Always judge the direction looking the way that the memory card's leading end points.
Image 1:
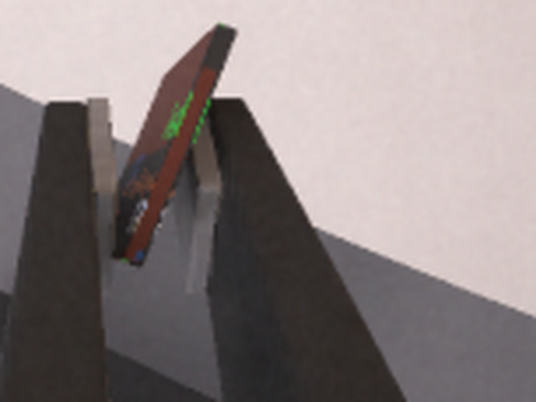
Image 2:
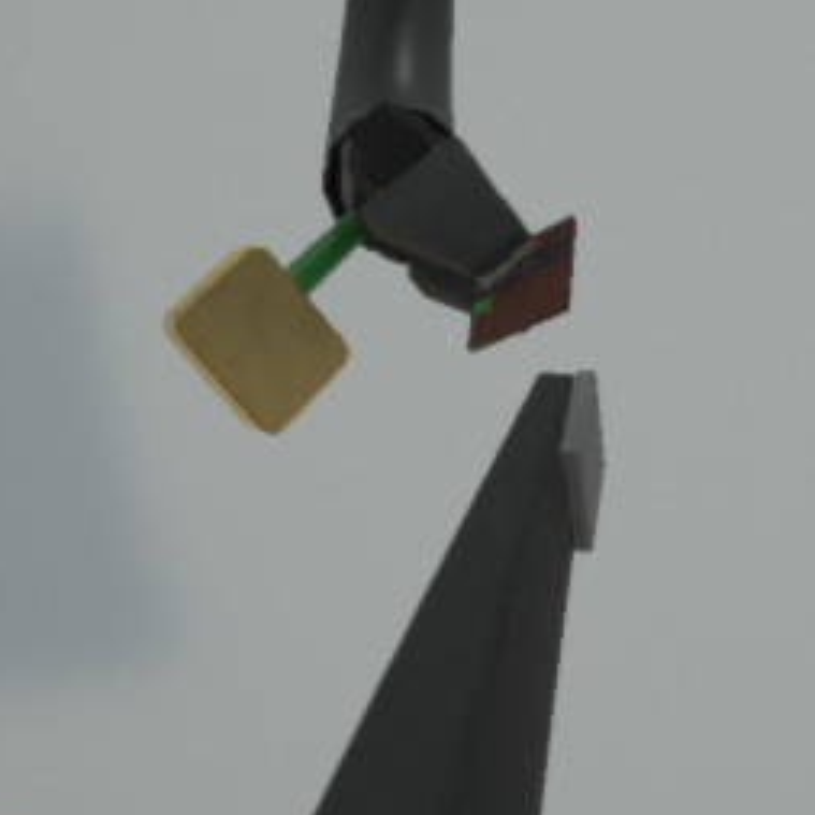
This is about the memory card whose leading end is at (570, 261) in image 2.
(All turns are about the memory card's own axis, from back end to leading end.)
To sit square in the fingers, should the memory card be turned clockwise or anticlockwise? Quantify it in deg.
24.0 deg anticlockwise

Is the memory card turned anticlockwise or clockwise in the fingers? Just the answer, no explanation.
clockwise
